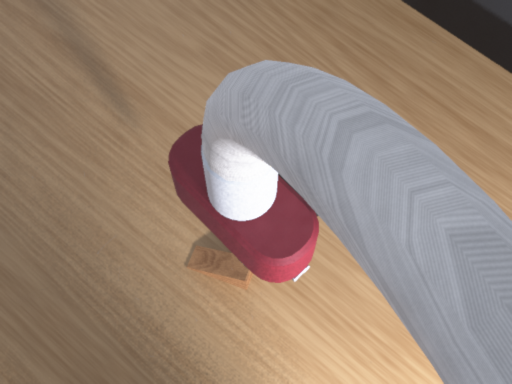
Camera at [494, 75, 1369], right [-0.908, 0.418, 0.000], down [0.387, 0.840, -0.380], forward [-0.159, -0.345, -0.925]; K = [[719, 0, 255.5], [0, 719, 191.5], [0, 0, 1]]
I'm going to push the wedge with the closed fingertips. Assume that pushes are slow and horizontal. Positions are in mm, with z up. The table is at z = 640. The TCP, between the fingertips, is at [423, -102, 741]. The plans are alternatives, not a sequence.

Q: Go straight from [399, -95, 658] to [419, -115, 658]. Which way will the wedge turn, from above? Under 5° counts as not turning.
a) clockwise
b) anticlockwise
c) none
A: c

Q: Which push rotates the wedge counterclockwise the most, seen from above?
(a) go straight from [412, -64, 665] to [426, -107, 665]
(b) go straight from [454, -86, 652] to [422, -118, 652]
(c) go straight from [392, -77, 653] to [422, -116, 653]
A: (b)

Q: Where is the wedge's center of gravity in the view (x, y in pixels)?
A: [229, 267]

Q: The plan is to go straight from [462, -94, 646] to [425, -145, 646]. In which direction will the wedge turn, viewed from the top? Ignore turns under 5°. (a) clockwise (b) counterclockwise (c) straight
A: a

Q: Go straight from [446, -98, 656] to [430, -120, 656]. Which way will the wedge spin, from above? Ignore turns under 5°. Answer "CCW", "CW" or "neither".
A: CCW

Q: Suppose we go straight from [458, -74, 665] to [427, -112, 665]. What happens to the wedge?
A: It slides, and turns counterclockwise by about 15° (seen from above).
